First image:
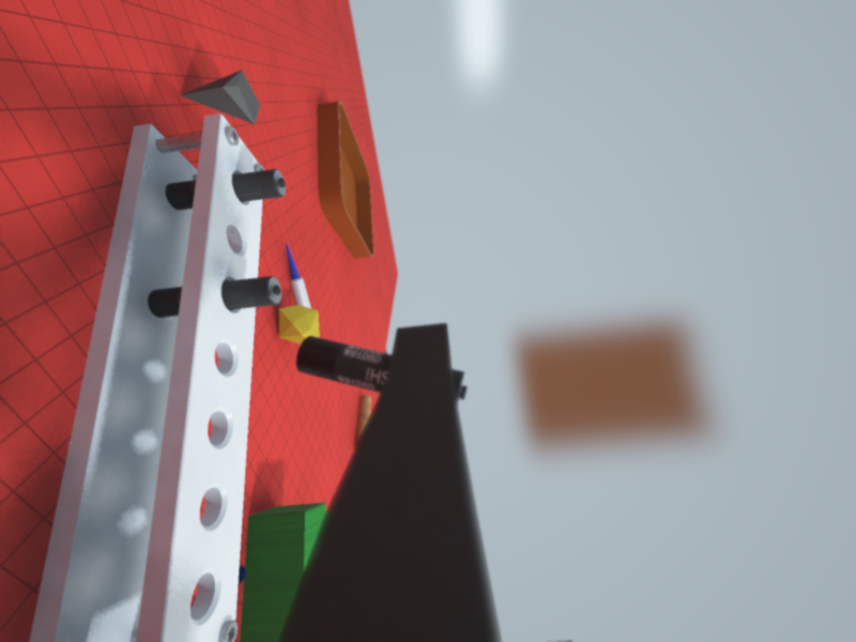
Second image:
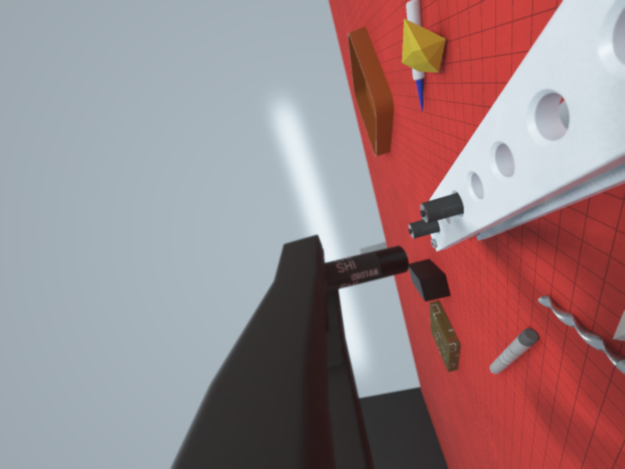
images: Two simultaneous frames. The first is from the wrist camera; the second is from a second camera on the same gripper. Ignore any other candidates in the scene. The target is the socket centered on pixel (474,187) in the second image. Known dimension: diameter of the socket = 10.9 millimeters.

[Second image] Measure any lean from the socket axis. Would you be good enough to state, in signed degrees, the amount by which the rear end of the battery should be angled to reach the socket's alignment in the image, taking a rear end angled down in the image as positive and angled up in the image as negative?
+3°
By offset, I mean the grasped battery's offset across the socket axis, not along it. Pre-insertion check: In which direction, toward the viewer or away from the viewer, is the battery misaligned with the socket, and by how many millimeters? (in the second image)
Toward the viewer, 9.8 mm
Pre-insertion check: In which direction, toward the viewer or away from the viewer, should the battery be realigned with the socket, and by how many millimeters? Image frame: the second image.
Away from the viewer, 9.8 mm
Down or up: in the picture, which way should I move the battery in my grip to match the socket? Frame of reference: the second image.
up
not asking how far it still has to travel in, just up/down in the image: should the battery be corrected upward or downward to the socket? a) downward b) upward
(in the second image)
b
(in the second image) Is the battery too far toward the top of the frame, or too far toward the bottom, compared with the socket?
Too far toward the bottom
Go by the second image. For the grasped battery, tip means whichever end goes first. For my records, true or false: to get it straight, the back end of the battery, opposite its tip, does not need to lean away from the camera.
False
